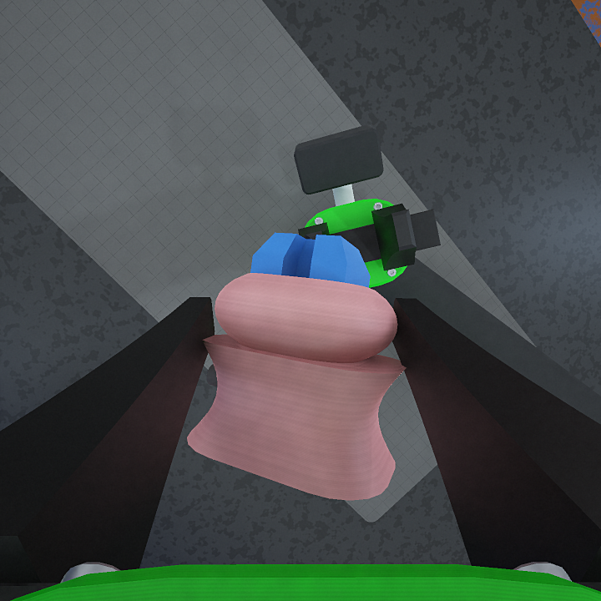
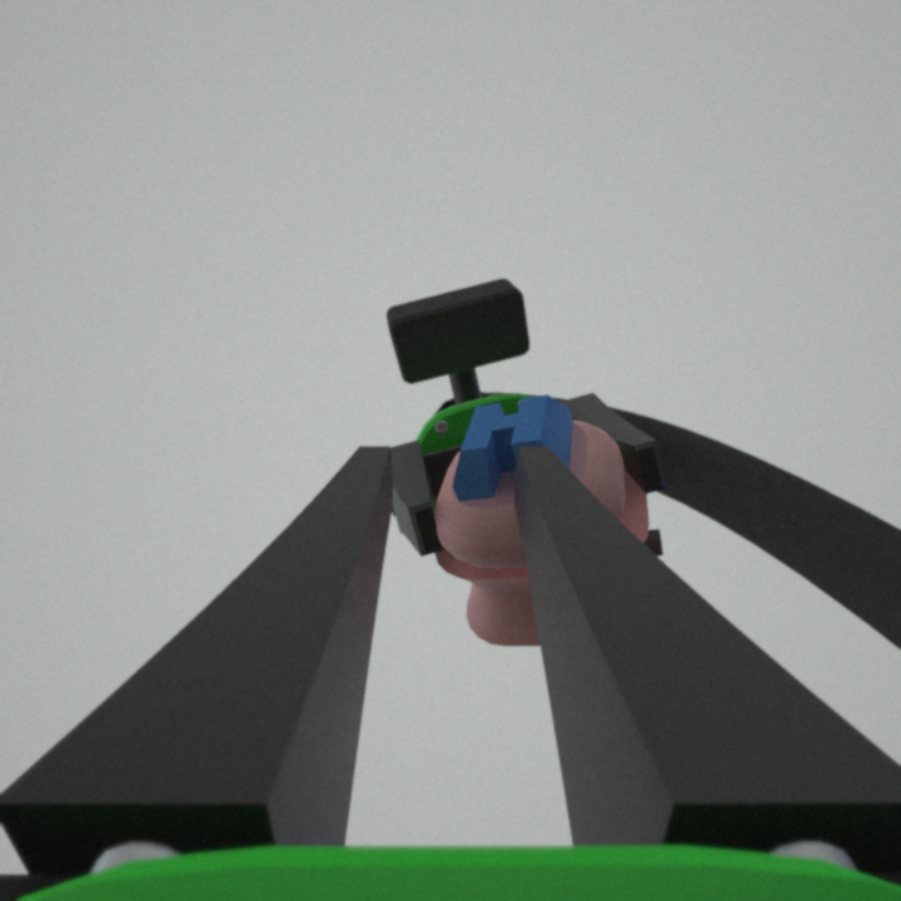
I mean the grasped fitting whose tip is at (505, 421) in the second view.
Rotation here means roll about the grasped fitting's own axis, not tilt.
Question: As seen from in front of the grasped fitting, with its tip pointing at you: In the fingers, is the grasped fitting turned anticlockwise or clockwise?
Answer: Clockwise
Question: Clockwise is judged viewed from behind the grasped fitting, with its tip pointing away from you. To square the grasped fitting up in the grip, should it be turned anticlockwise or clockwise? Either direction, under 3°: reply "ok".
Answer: Clockwise
